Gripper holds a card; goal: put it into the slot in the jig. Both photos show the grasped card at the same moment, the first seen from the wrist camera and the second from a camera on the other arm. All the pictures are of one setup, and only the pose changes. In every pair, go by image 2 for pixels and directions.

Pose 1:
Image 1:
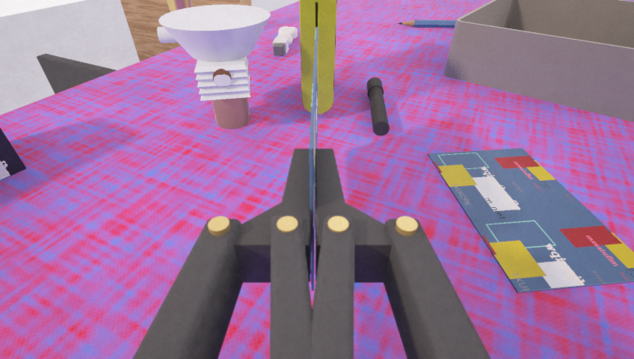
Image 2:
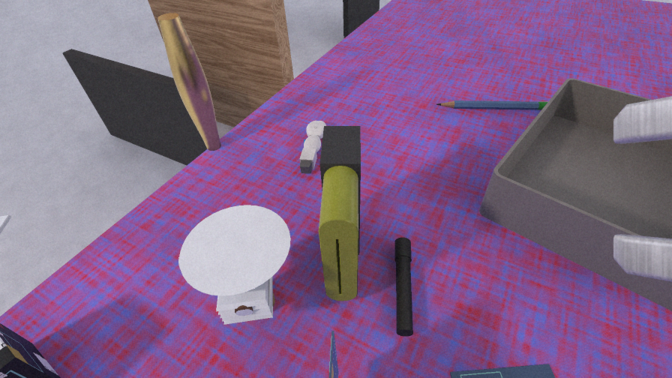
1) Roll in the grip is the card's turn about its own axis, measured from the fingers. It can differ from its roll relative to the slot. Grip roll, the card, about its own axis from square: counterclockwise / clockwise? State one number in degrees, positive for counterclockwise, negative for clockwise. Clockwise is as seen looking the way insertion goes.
0.0
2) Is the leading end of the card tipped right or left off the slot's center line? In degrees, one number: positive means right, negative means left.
0.8
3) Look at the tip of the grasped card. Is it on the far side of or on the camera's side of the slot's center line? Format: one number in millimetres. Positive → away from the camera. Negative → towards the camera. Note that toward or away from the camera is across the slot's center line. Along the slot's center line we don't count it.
0.1
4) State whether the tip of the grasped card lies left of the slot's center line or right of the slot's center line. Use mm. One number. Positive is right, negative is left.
0.0
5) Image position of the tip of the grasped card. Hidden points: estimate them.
(335, 353)

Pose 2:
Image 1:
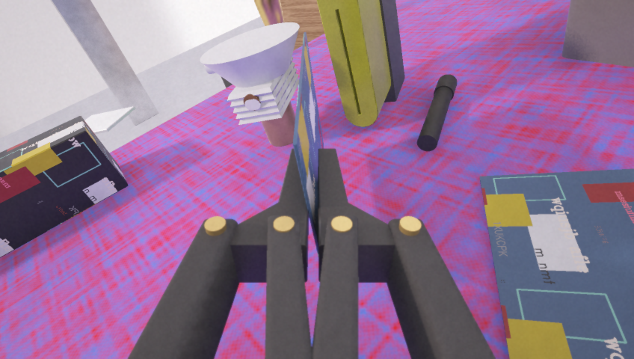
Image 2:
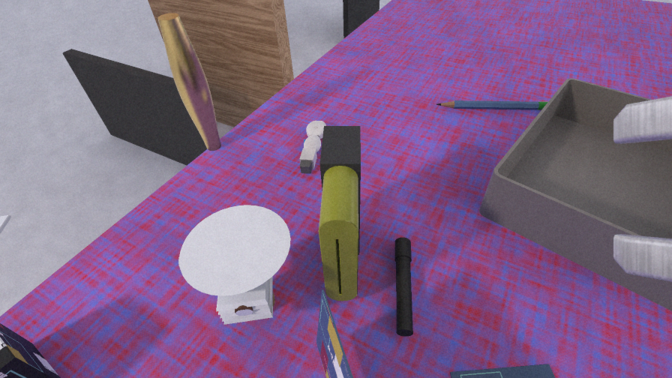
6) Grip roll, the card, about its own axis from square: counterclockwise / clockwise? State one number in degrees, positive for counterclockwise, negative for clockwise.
8.5
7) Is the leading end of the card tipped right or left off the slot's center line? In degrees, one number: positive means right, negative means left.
-20.5
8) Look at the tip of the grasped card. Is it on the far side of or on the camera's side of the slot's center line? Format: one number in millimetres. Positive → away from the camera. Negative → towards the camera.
0.0
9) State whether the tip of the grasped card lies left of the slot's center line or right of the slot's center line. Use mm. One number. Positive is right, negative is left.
-8.6
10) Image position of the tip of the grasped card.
(319, 318)

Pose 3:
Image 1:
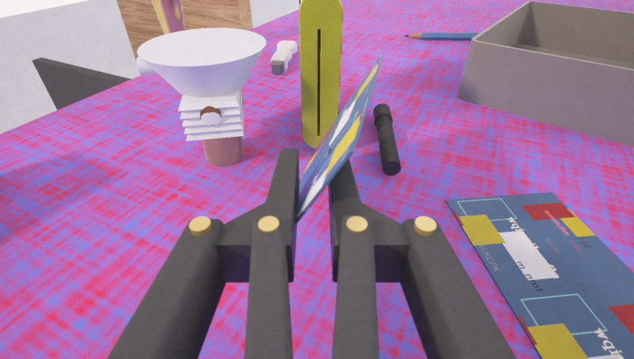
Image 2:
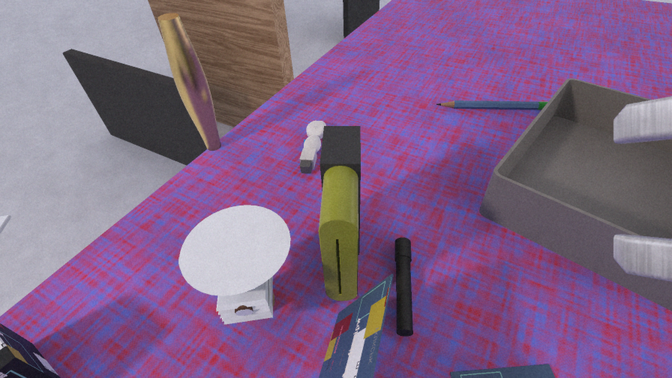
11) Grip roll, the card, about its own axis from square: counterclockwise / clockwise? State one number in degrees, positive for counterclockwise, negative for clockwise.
-30.4
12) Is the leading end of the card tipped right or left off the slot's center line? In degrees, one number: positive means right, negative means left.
13.7
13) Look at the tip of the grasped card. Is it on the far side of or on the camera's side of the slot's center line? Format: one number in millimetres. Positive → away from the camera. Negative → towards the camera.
1.3
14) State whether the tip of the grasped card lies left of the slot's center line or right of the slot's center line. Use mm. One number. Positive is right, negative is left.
13.2
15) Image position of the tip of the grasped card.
(363, 295)

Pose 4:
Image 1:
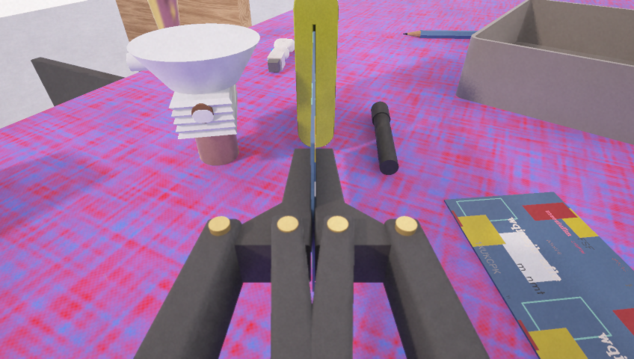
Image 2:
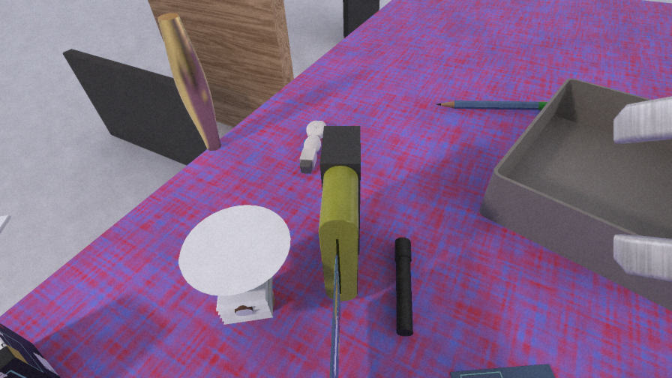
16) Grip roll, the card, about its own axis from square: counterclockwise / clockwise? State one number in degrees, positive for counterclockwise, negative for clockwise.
0.0
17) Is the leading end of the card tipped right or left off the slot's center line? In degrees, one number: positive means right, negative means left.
0.0
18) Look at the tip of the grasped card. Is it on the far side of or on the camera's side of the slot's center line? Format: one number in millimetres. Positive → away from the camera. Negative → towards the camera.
0.0
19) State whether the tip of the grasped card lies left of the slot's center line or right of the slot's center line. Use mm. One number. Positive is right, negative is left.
0.0
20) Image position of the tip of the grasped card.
(338, 284)

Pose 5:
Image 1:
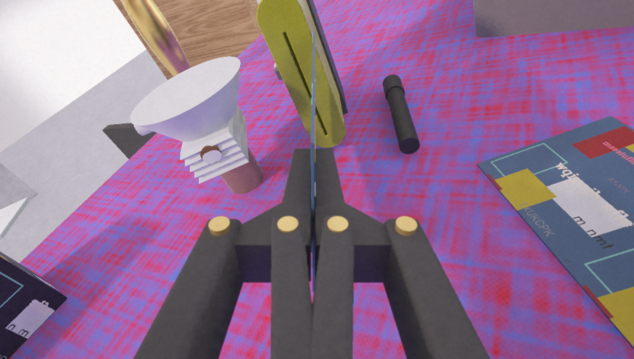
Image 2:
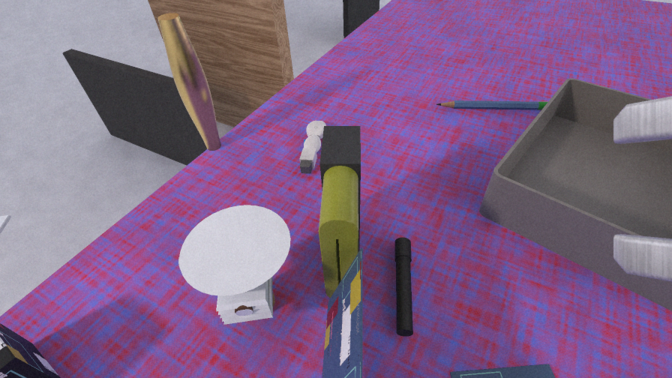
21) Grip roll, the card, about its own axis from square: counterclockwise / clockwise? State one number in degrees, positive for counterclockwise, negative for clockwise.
0.0
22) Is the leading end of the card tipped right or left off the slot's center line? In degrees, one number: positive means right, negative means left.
1.0
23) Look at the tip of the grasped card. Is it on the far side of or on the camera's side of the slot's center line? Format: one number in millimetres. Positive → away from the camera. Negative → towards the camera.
0.8
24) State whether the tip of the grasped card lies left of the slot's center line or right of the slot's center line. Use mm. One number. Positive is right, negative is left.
2.8
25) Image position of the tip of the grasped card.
(343, 277)
